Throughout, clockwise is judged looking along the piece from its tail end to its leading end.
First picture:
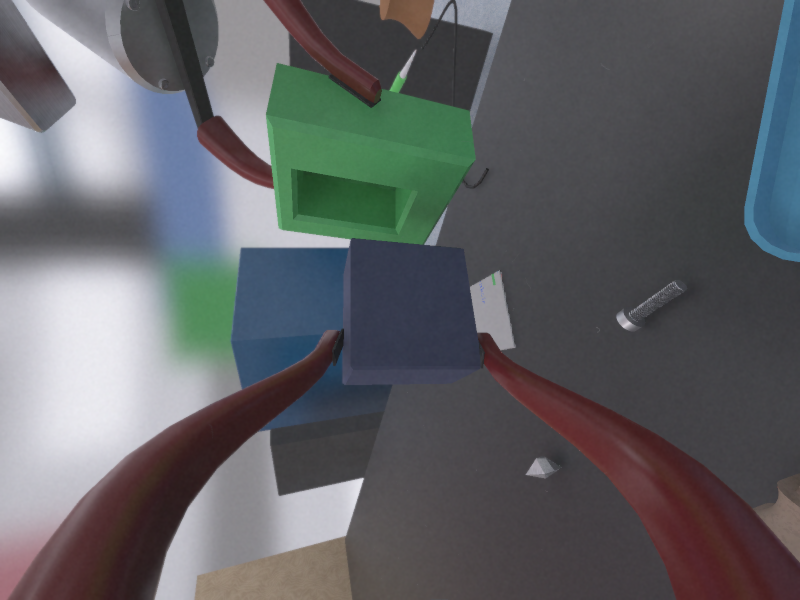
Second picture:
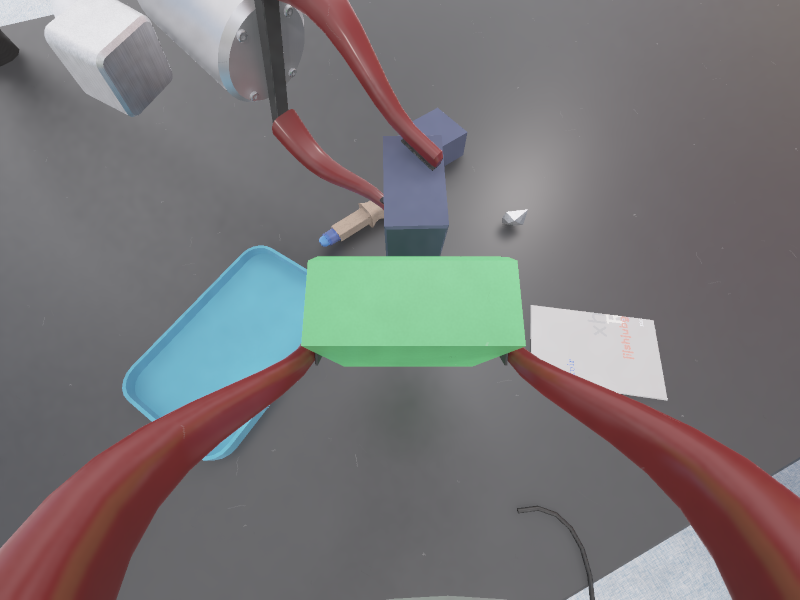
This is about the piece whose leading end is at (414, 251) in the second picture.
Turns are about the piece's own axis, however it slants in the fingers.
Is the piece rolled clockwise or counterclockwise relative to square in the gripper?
Clockwise
